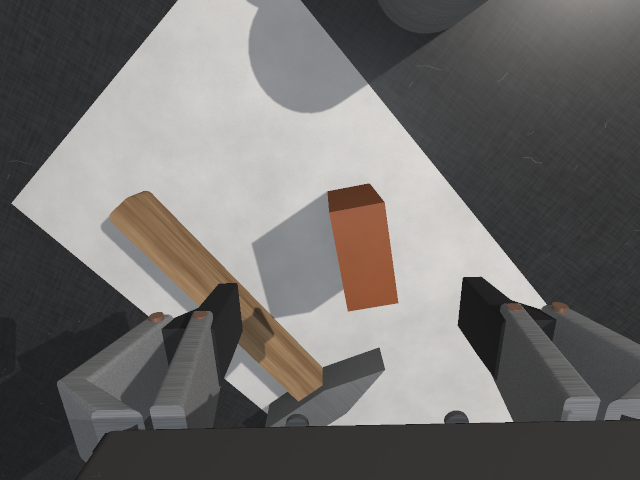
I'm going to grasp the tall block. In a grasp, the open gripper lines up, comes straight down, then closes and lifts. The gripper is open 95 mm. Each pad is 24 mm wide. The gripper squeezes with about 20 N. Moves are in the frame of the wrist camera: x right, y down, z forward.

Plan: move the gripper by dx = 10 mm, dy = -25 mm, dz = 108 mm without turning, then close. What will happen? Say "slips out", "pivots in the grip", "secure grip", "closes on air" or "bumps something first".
secure grip

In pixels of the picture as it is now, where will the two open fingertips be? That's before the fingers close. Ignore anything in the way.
(287, 246) and (416, 242)

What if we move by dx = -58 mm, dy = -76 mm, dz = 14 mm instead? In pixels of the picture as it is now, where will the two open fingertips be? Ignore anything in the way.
(125, 142) and (325, 136)

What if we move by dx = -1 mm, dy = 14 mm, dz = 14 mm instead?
(245, 332) and (446, 327)

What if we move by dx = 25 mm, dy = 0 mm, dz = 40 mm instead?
(301, 293) and (476, 289)

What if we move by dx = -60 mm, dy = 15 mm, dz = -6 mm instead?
(94, 345) and (321, 340)
